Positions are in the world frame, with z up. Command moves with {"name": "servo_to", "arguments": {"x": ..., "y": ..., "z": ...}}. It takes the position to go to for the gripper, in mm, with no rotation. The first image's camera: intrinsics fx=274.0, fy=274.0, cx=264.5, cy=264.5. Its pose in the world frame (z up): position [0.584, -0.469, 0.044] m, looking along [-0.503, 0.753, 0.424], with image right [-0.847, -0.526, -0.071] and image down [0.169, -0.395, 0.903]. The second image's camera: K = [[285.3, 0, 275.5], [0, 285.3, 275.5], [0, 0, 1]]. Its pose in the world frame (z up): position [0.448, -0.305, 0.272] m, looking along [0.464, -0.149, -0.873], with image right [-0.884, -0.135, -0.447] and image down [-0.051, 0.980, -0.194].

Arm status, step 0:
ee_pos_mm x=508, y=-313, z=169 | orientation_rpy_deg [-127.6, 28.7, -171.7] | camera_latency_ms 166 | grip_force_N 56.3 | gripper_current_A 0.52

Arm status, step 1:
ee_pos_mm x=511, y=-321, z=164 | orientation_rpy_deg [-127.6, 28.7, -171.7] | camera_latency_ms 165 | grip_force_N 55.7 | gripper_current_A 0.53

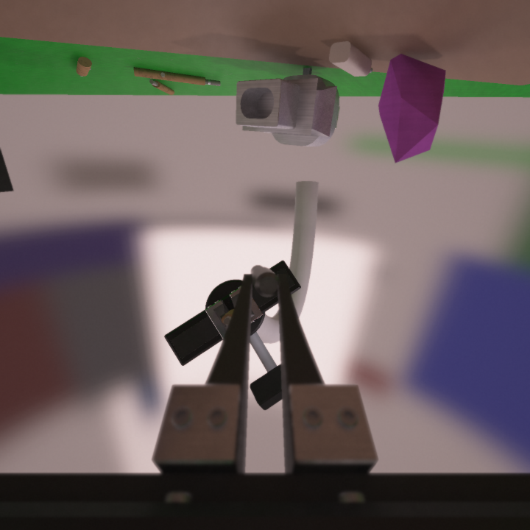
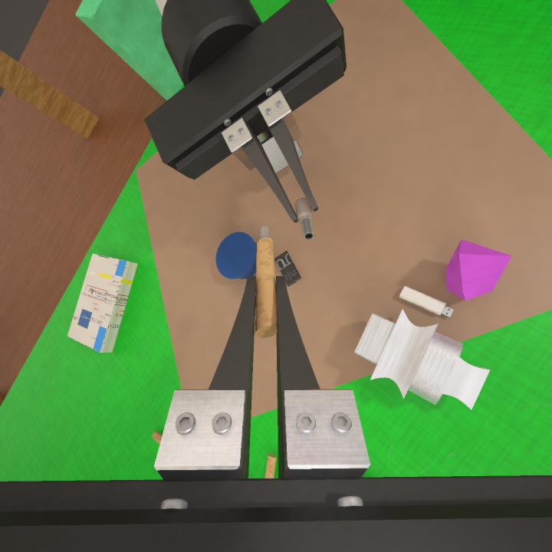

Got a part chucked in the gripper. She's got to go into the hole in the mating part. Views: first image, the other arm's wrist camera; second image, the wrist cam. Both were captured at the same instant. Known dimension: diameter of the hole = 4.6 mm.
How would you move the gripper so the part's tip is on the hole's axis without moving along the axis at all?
{"name": "servo_to", "arguments": {"x": 493, "y": -319, "z": 136}}
